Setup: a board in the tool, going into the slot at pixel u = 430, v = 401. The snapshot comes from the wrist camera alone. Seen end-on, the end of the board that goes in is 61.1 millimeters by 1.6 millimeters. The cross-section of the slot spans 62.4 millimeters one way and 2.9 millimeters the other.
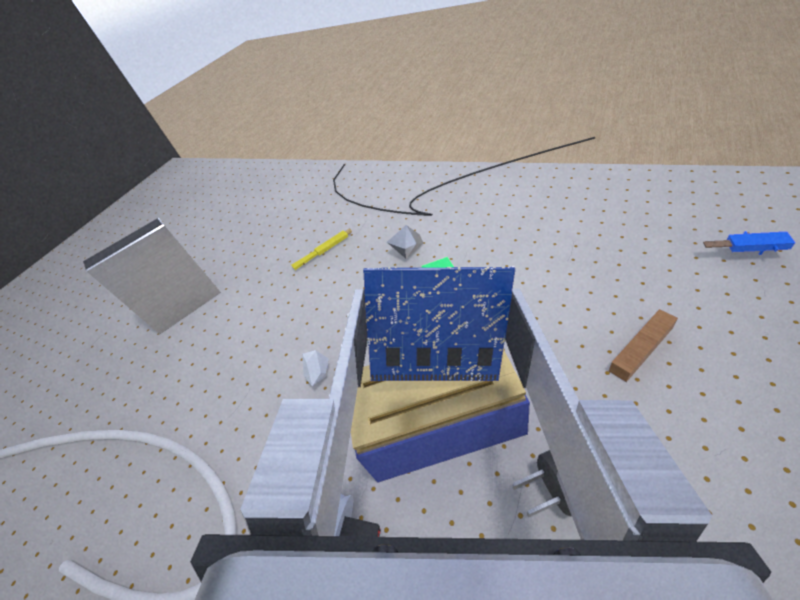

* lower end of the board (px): [434, 379]
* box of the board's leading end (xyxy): [372, 378, 496, 381]
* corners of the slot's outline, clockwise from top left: [368, 418], [490, 378], [492, 383], [369, 423]
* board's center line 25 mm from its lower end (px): [436, 337]
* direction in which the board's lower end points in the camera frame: [0.02, 0.87, 0.49]
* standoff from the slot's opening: 9 mm
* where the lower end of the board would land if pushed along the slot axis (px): [437, 388]
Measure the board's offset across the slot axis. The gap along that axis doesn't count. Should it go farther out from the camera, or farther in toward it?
Farther in toward the camera, 5 mm.
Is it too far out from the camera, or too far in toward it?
Too far out from the camera, 5 mm.
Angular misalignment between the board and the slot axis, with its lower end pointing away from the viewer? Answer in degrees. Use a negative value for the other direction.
-15.7
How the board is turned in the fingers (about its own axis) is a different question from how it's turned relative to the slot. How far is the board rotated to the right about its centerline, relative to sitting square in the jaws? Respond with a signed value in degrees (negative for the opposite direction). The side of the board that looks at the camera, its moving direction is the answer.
0.3
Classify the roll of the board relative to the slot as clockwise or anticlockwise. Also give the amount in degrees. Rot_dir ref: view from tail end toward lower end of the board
11.6° clockwise
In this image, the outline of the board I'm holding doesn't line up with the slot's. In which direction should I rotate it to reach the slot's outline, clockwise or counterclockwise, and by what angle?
Counterclockwise, 11.6°.
